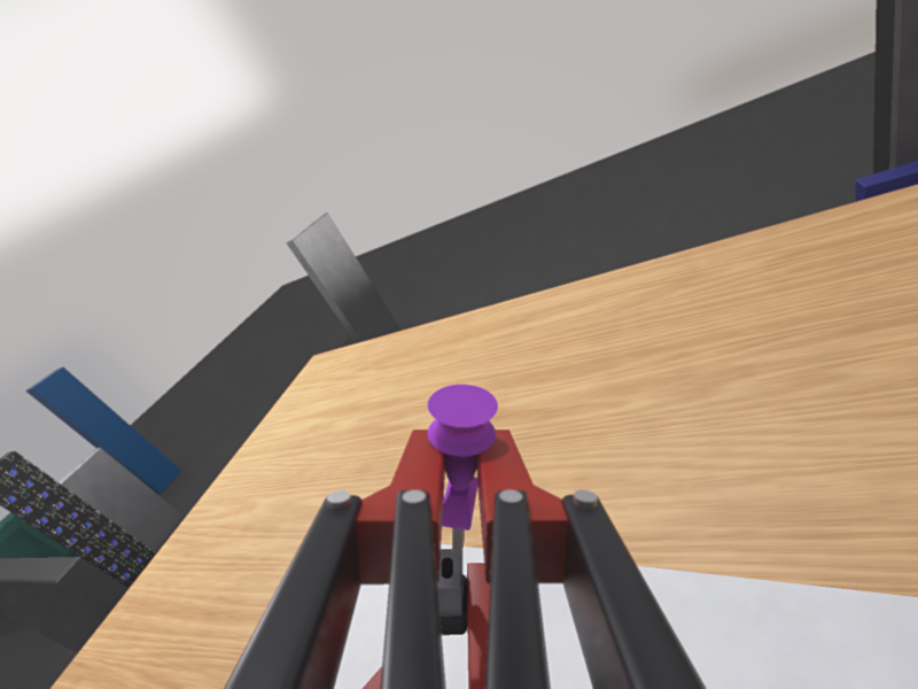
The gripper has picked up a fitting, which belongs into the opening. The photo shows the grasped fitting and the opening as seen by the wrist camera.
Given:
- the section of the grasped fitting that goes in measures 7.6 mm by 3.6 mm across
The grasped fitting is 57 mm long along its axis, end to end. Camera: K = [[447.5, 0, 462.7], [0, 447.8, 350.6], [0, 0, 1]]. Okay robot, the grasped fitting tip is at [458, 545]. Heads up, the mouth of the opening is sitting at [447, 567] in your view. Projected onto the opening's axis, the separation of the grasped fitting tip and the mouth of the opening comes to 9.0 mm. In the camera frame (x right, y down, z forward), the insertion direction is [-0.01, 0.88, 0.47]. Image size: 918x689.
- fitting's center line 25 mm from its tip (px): [459, 490]
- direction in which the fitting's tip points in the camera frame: [-0.03, 0.87, 0.49]
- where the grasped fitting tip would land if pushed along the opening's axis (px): [458, 563]
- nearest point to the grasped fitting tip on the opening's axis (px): [446, 549]
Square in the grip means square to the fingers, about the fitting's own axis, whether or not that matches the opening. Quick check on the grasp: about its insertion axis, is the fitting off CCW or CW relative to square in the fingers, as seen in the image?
CW
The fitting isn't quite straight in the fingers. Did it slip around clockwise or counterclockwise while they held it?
It slipped around clockwise, 9 degrees.
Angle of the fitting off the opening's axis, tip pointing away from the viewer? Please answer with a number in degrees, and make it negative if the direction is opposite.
1
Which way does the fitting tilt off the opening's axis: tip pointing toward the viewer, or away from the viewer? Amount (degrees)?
away, 1°
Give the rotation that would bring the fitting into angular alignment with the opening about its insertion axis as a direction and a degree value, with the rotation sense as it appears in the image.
anticlockwise 9 deg
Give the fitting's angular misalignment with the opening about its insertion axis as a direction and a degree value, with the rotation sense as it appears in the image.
clockwise 9 deg
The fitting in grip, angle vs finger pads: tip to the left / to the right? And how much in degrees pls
left, 1°
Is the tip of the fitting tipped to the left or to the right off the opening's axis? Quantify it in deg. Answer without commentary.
left, 1°
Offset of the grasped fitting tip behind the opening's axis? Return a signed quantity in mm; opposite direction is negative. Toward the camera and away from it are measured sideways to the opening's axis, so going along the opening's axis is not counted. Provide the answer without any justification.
1.4
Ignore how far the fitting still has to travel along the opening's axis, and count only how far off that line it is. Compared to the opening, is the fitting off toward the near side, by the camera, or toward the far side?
Toward the far side, 1.4 mm.
